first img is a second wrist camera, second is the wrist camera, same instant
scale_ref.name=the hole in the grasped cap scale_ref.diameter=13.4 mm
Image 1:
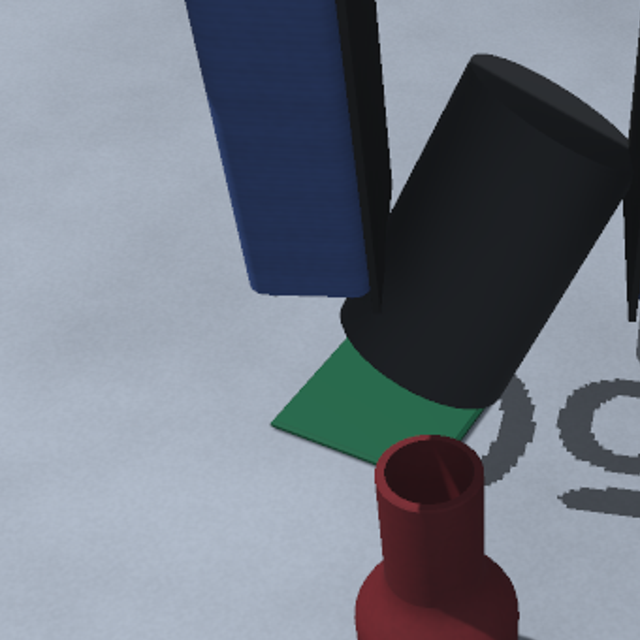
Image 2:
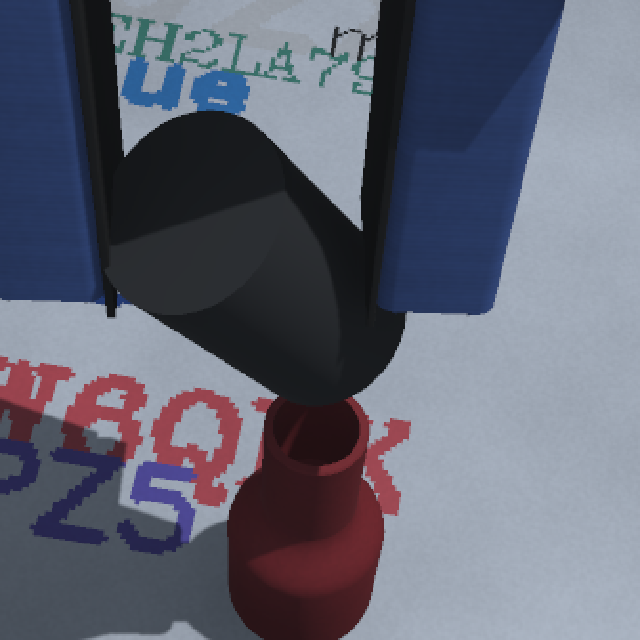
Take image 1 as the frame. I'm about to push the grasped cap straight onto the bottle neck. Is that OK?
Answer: No. Tilt the grasped cap's rear end 29° left and 12° closer to the camera, pivoting on its lower end. Move the grasped cap 1 mm farther from the camera. Then guide it straight on.
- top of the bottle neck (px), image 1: (429, 471)
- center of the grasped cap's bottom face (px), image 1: (421, 353)
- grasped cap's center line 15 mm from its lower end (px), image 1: (497, 220)
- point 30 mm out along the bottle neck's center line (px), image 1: (415, 233)
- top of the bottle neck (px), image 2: (316, 427)
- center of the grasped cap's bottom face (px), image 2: (325, 321)
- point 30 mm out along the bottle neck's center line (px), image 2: (335, 251)
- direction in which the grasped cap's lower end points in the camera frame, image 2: [0.39, 0.16, 0.91]
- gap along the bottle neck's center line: 17 mm
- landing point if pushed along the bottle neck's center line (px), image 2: (316, 416)
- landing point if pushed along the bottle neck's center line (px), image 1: (429, 481)

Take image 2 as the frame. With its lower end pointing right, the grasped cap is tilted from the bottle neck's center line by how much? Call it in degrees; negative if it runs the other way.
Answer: 26

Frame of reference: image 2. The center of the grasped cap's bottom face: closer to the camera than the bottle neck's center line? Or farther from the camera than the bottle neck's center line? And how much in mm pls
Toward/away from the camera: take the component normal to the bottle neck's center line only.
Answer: 1 mm farther

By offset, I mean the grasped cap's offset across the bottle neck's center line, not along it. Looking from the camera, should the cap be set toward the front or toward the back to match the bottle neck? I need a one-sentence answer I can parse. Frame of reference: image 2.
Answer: It should be set toward the front.

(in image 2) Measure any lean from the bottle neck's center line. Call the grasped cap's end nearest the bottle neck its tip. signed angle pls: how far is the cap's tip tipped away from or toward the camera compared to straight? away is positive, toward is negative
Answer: +17°

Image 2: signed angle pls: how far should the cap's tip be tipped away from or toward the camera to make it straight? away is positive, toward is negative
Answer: -17°
